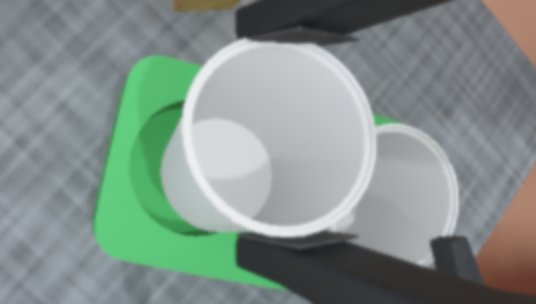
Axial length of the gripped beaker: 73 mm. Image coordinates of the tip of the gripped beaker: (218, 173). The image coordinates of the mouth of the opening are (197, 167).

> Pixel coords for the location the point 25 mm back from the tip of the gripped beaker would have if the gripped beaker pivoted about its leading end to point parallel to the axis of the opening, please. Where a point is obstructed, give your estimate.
(236, 171)
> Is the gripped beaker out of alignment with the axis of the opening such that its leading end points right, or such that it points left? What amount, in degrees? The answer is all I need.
0°
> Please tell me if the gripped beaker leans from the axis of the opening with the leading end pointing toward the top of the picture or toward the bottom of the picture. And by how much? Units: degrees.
7° down
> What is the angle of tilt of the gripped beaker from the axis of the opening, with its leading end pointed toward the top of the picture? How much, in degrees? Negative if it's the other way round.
-7
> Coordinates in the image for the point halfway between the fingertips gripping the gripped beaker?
(266, 138)
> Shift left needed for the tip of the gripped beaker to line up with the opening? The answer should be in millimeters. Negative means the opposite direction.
6
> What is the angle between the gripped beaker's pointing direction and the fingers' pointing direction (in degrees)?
25
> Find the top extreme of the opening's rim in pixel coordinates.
(198, 99)
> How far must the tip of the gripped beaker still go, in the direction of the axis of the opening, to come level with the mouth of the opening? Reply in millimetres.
Can't tell exactly when looking along the axis: probably 3 to 27 mm. A look from the side would help.
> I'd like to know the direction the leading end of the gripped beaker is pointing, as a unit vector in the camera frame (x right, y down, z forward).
[-0.31, 0.21, 0.93]
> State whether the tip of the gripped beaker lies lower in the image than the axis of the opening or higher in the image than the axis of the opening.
Lower
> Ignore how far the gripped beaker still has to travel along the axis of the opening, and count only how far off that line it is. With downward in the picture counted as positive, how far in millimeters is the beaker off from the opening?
+3 mm
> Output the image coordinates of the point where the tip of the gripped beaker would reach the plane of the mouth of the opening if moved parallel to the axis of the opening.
(213, 174)
